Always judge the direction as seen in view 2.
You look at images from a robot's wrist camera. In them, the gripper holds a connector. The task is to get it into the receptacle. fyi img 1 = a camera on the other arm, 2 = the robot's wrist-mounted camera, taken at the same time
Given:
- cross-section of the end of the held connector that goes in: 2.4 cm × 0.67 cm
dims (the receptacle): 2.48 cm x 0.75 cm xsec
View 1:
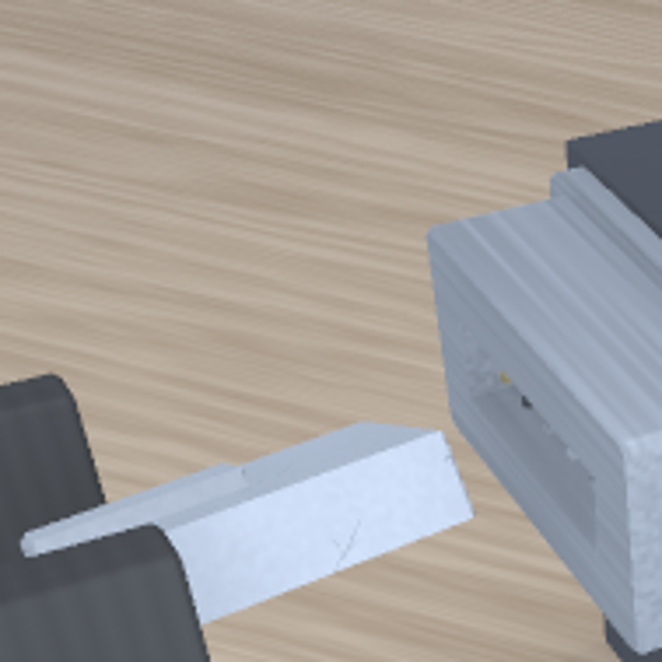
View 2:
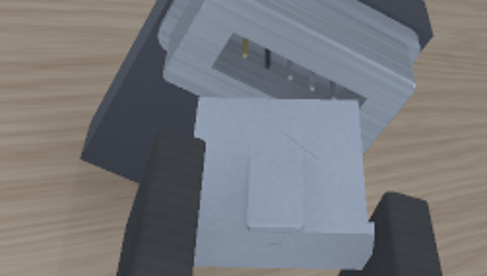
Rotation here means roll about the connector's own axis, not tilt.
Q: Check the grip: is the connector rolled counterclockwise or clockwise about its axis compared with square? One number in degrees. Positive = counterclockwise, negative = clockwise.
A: 18.7
